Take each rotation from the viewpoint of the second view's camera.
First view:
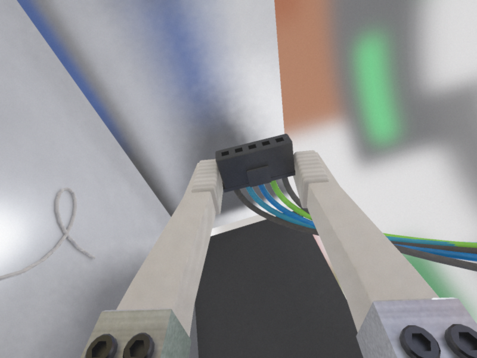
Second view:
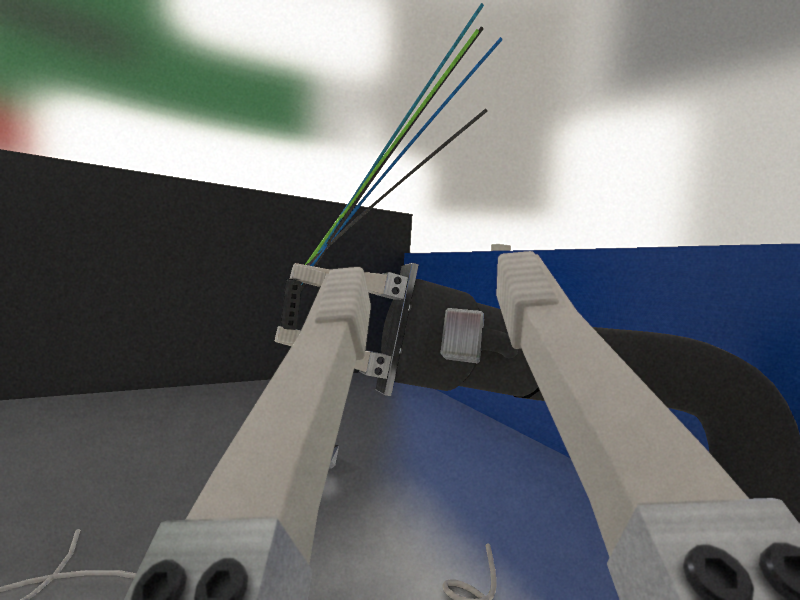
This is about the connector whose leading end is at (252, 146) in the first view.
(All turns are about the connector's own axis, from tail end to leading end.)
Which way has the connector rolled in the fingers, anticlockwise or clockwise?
Anticlockwise

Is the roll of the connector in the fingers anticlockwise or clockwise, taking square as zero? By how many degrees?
8 degrees anticlockwise

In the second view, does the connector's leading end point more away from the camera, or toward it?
Toward
